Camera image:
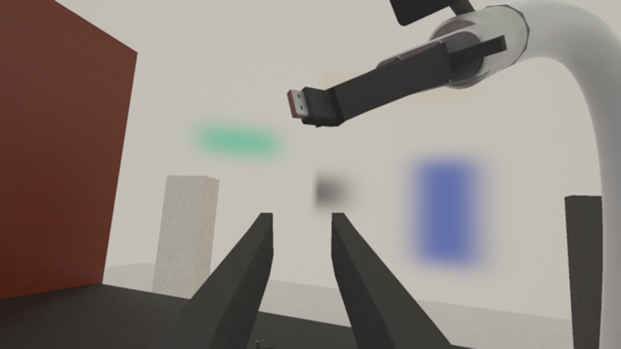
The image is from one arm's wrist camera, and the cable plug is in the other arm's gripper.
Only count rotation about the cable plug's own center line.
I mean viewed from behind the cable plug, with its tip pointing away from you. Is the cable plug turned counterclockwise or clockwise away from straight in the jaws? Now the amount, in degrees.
19° clockwise

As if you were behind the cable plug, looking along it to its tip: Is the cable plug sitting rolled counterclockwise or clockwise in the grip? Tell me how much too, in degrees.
19° clockwise
